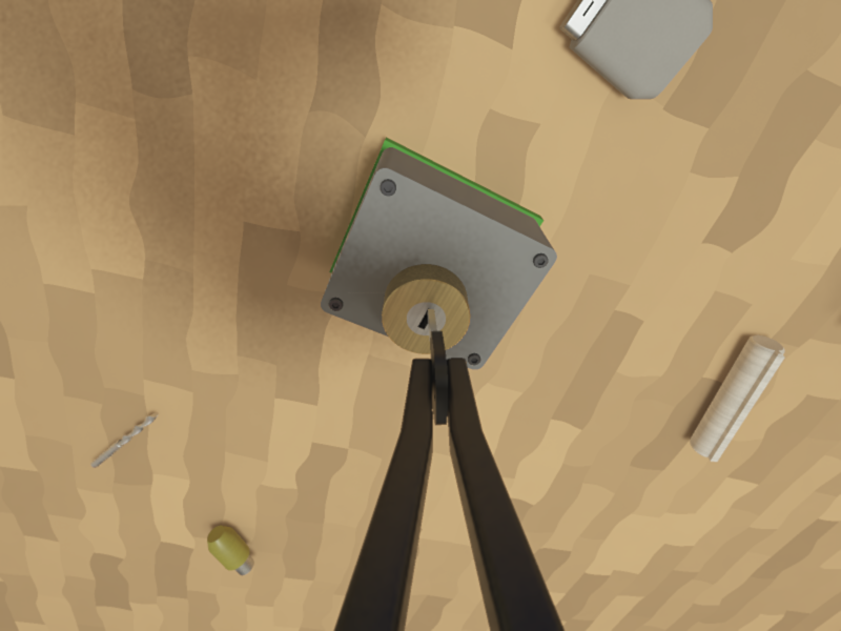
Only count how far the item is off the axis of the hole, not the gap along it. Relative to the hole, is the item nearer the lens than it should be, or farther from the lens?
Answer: Nearer
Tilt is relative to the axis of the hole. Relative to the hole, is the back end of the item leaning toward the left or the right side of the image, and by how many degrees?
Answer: Toward the right side, 2.6 degrees
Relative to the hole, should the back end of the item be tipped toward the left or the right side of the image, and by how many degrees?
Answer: Toward the left side, 2.6 degrees
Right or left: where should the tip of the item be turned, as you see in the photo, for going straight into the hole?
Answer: right
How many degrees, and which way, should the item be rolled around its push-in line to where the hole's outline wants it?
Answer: 26.5° clockwise.
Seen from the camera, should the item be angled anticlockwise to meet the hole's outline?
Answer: No
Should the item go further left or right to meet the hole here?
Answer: left
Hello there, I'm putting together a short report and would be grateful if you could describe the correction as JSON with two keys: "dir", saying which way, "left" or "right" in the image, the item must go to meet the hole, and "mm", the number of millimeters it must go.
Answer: {"dir": "left", "mm": 1.6}
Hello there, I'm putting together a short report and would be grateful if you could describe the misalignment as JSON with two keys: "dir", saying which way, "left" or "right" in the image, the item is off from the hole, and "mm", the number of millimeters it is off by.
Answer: {"dir": "right", "mm": 1.6}
